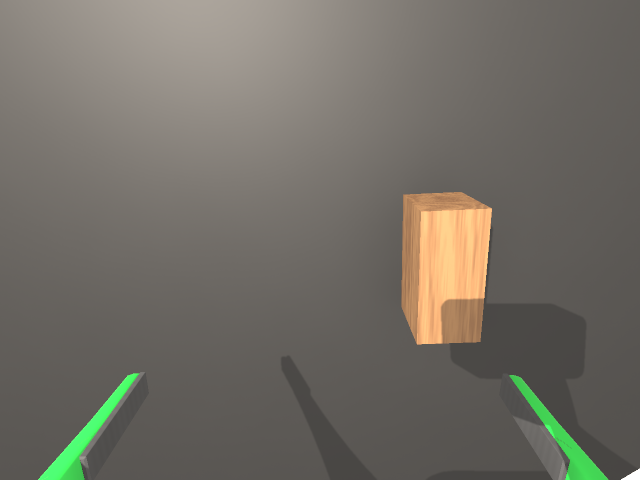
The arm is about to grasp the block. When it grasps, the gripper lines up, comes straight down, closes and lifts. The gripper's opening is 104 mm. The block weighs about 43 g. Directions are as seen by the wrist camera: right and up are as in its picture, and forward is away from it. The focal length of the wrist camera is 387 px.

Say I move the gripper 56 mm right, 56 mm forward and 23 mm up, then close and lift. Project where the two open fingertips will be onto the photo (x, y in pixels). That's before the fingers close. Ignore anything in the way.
[331, 284] and [568, 284]

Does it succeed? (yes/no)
no

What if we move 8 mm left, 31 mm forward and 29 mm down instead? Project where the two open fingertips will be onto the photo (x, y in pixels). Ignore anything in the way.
[163, 429] and [440, 431]

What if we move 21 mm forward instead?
[175, 360] and [473, 361]

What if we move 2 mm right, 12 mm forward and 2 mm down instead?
[171, 374] and [489, 376]

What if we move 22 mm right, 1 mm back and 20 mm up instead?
[221, 315] and [576, 316]
